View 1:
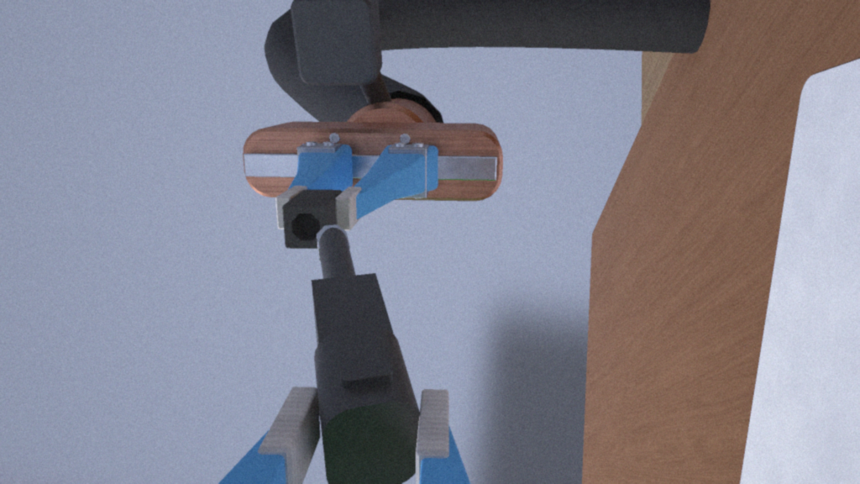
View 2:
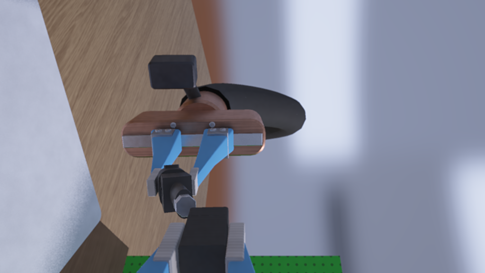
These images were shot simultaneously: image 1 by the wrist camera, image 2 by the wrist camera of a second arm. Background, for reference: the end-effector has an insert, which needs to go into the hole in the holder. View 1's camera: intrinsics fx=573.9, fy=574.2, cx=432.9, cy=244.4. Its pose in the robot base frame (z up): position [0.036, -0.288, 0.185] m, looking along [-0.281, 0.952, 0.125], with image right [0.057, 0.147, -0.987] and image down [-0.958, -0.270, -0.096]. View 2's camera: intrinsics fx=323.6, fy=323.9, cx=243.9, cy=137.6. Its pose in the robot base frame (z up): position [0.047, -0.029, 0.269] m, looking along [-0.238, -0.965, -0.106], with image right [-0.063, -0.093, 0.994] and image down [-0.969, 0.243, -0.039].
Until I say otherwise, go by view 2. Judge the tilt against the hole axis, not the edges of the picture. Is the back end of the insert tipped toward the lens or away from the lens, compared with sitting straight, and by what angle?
Away from the lens, 18°

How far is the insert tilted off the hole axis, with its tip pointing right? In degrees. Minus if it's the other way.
11

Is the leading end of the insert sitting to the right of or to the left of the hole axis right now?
Left

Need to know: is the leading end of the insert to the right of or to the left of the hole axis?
Left
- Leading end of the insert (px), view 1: [331, 237]
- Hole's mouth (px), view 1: [305, 227]
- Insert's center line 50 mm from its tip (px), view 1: [355, 358]
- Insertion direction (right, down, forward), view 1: [0.03, -0.28, 0.96]
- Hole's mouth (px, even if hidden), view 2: [209, 224]
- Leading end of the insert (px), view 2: [186, 206]
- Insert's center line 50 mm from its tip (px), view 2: [174, 189]
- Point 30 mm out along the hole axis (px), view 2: [215, 190]
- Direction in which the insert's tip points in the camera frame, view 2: [0.29, -0.02, -0.96]
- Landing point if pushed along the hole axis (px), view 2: [180, 223]
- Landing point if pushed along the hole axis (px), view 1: [340, 225]
